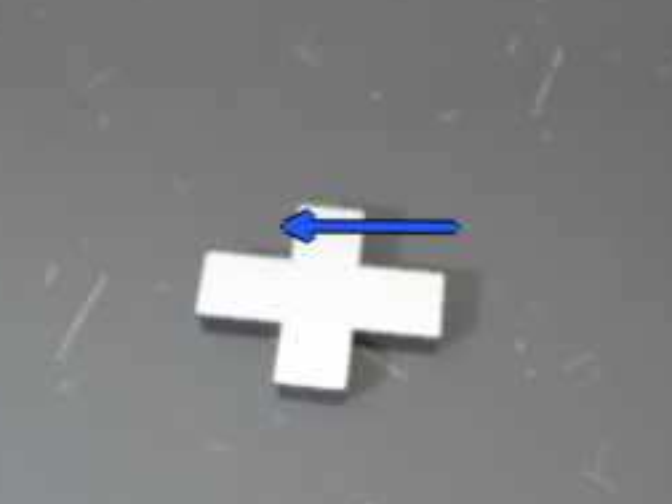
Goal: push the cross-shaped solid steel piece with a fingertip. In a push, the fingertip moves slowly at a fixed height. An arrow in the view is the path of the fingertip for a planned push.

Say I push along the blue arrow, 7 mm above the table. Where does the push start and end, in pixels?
From (454, 227) to (287, 226)

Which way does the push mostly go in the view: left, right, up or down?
left

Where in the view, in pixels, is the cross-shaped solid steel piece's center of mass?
(321, 304)

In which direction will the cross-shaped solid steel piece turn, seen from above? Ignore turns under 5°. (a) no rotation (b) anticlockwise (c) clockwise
b
